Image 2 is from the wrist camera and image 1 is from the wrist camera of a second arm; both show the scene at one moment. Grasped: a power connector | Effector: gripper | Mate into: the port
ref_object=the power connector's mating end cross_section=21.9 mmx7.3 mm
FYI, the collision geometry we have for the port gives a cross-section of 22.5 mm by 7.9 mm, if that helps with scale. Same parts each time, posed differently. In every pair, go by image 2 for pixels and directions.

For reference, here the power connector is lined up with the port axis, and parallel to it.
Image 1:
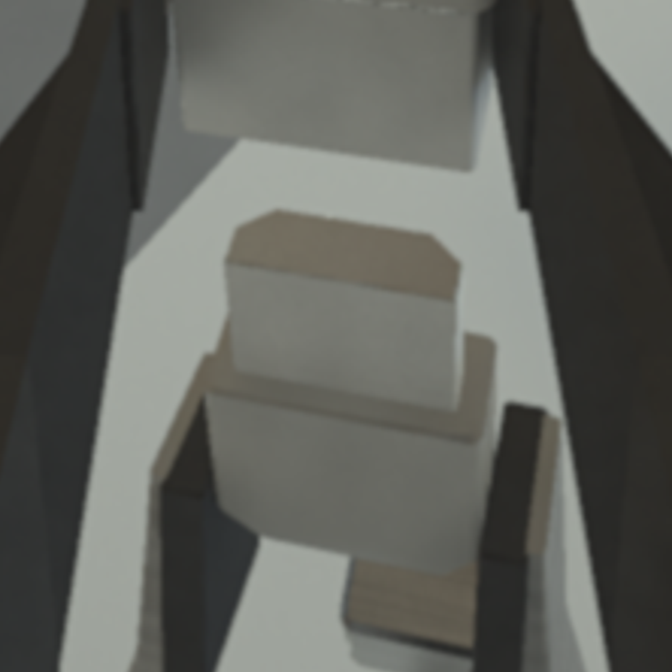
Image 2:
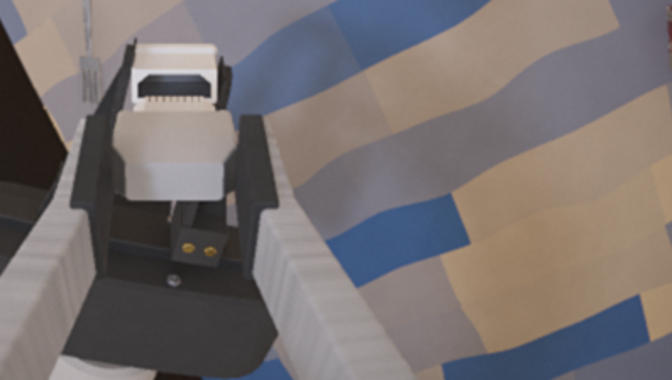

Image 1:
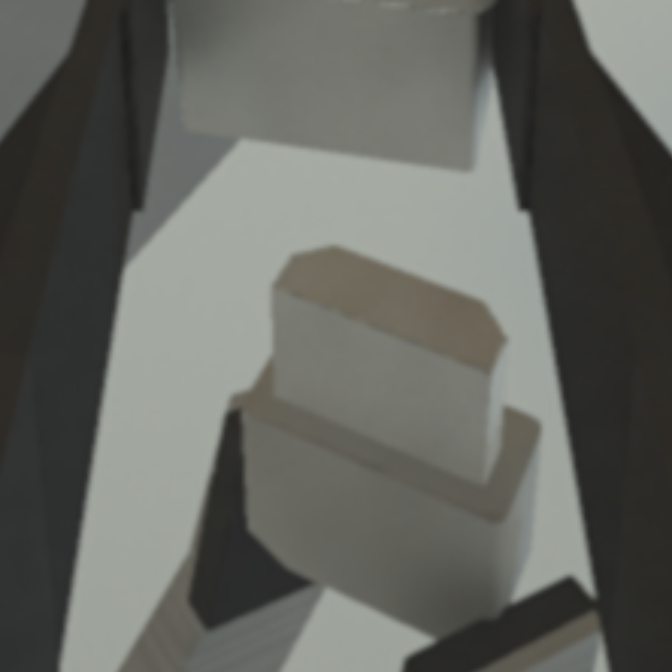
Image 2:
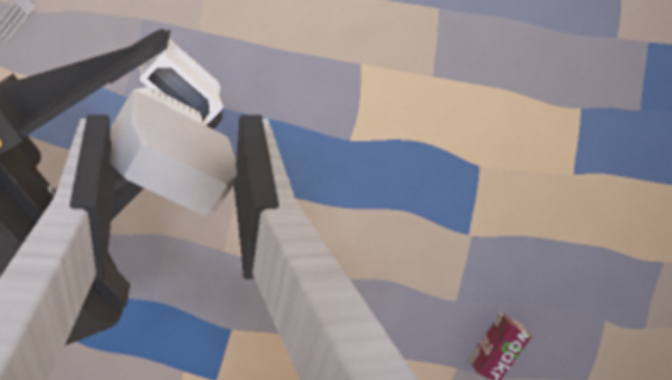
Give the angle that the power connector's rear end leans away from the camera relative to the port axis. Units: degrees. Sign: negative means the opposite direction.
2

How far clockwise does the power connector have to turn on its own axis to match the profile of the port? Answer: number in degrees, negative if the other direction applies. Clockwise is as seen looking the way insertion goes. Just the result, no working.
13

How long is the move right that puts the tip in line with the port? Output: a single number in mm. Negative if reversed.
4.7
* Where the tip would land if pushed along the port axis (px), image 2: (165, 87)
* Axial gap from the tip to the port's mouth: 21.1 mm

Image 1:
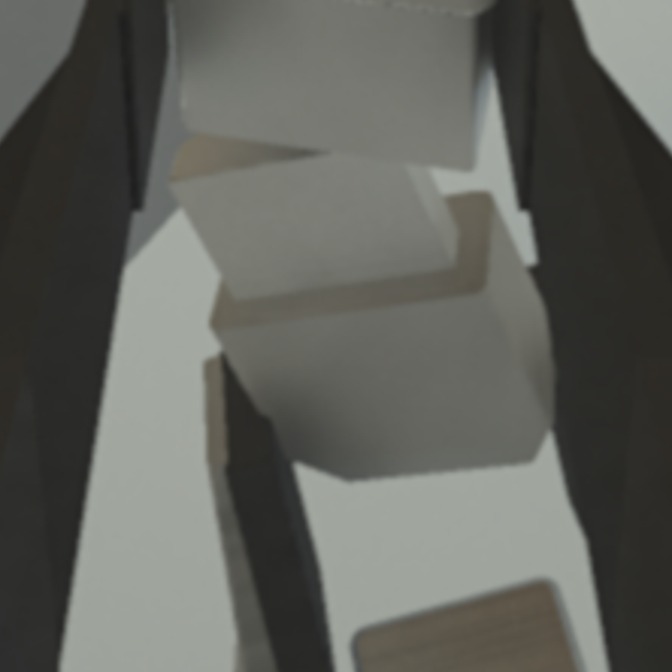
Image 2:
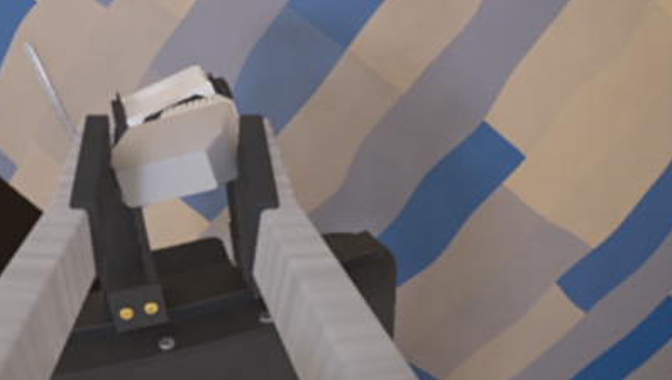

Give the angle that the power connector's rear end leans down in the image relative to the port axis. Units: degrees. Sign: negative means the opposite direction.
8

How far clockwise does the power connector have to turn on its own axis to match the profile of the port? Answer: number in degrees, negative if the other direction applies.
-4

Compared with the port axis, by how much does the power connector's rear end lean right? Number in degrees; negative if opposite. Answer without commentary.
-18

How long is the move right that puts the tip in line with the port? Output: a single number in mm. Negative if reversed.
-4.8
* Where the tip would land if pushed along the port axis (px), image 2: (193, 110)
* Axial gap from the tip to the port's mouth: 3.9 mm

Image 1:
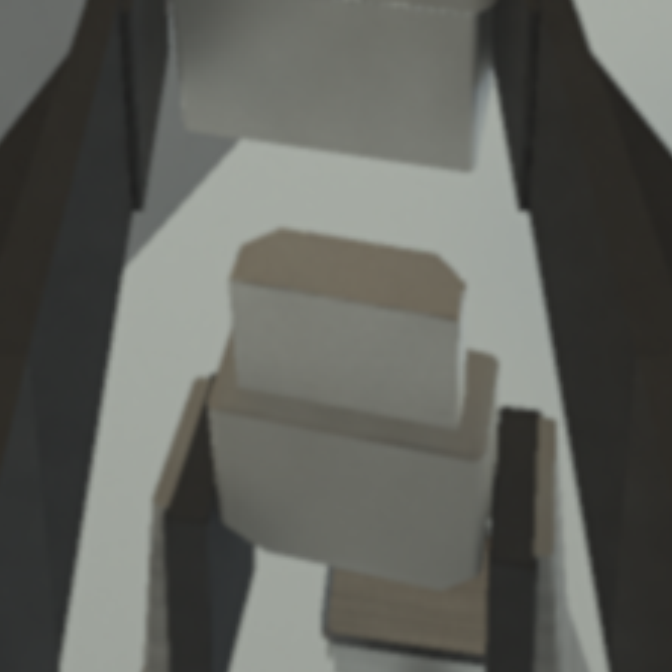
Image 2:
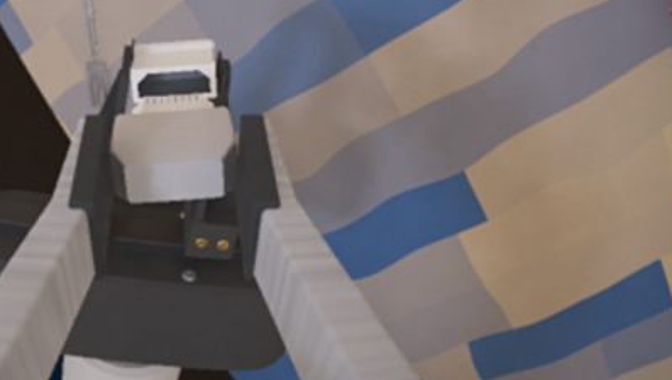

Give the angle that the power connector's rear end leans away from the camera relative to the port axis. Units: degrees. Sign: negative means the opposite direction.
0

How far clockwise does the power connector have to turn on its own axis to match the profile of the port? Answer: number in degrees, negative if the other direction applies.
0

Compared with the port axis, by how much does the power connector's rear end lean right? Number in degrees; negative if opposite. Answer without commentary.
0

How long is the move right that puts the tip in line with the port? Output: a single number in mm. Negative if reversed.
0.3
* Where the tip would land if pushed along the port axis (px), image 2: (172, 83)
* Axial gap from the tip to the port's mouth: 20.6 mm

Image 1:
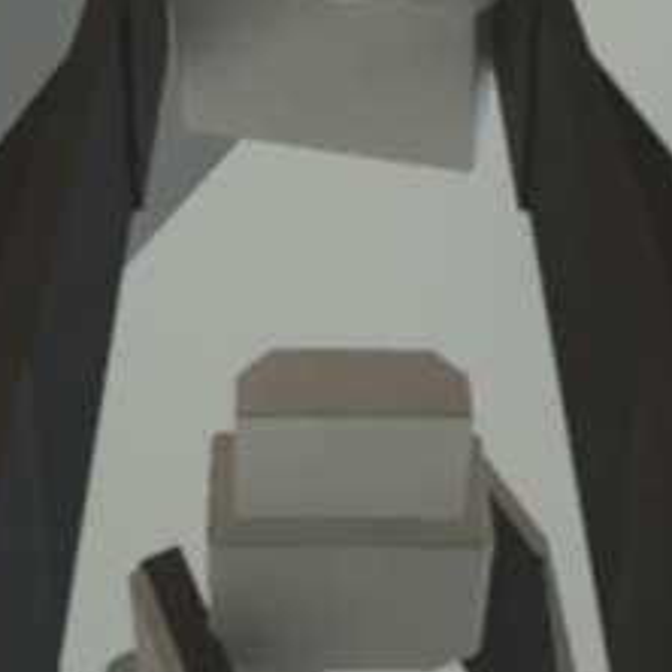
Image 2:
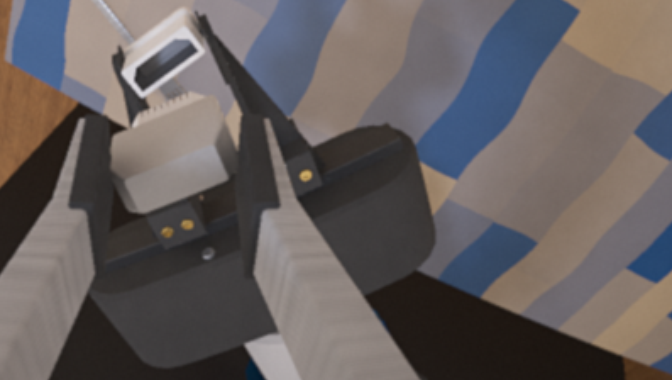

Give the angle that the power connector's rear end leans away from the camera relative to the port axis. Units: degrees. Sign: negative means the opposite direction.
-2

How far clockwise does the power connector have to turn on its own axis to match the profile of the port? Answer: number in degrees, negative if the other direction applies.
-14

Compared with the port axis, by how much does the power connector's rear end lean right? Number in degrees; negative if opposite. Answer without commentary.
3

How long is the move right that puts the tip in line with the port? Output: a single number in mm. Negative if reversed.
-2.8
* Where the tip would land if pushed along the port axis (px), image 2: (170, 80)
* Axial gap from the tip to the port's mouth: 28.3 mm

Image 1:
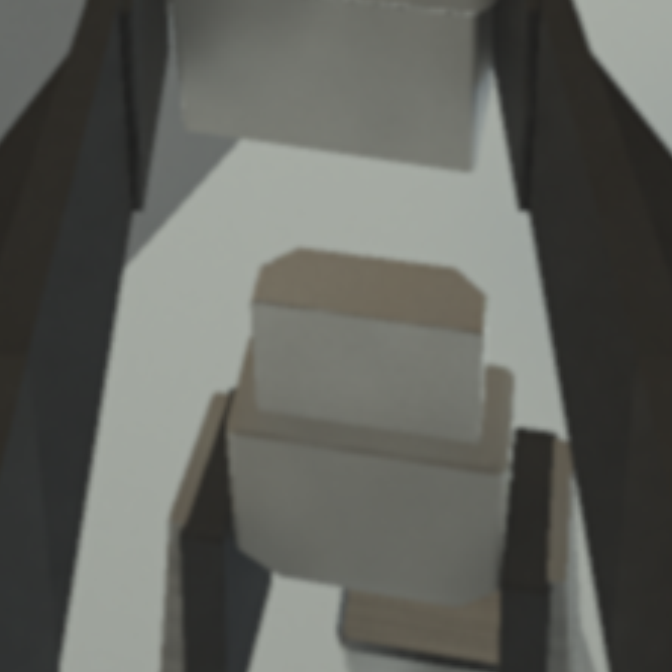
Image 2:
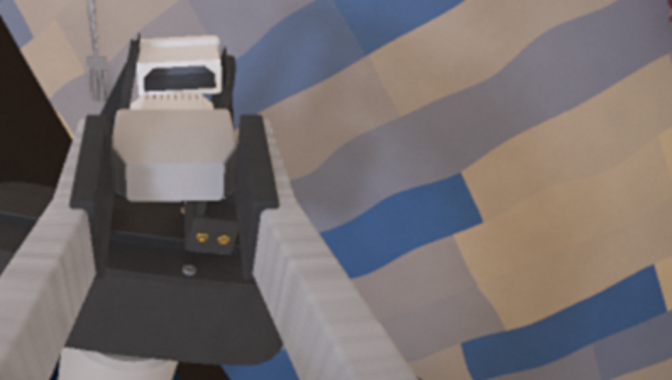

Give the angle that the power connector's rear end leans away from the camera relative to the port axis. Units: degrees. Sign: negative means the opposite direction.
1

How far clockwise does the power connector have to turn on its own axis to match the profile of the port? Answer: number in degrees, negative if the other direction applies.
-3

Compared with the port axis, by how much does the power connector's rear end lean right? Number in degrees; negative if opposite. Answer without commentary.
1

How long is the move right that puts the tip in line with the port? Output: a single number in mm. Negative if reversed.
2.3
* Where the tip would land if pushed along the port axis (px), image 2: (171, 79)
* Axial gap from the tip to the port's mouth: 22.4 mm
